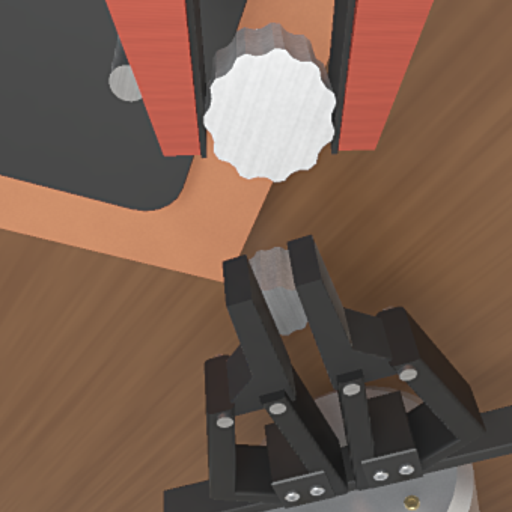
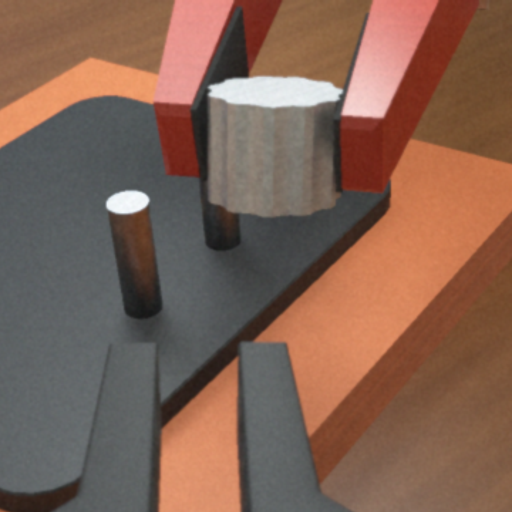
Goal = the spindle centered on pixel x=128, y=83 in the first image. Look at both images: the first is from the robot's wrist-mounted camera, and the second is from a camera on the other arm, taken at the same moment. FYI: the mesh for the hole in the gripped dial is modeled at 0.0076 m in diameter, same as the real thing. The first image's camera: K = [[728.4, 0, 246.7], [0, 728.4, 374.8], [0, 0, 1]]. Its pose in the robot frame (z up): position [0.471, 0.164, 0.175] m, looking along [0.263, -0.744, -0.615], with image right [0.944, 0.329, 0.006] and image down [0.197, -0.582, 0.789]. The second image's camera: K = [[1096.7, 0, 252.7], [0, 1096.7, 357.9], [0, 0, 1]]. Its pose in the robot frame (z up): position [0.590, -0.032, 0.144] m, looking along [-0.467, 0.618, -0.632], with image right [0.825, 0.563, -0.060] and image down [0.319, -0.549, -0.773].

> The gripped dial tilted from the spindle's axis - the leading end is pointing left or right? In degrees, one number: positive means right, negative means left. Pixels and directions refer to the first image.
+1
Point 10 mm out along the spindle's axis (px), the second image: [119, 150]
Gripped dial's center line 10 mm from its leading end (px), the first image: [268, 104]
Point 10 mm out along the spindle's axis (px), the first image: [123, 114]
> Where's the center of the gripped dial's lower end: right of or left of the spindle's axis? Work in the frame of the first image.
Right
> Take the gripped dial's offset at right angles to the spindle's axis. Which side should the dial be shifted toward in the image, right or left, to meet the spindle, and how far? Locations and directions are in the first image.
Left, 25.5 mm
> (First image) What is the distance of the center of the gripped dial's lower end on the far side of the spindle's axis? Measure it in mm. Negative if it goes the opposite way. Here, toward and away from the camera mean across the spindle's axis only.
-4.0
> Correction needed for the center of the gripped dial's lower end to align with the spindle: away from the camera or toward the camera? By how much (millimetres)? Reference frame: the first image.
4.0 mm away
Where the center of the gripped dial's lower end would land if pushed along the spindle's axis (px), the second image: [274, 212]
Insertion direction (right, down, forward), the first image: [-0.01, -0.79, 0.61]
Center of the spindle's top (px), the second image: [127, 202]
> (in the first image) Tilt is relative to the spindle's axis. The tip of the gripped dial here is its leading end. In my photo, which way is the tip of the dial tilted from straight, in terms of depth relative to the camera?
Away from the camera
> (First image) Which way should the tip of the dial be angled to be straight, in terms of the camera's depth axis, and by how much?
Toward the camera, 14°
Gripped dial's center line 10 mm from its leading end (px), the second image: [274, 135]
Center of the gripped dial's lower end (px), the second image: [273, 195]
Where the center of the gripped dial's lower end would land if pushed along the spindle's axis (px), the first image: [266, 77]
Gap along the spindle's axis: 3.1 mm
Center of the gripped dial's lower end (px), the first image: [266, 87]
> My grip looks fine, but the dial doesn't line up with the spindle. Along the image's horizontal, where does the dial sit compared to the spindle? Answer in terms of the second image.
To the right of it.
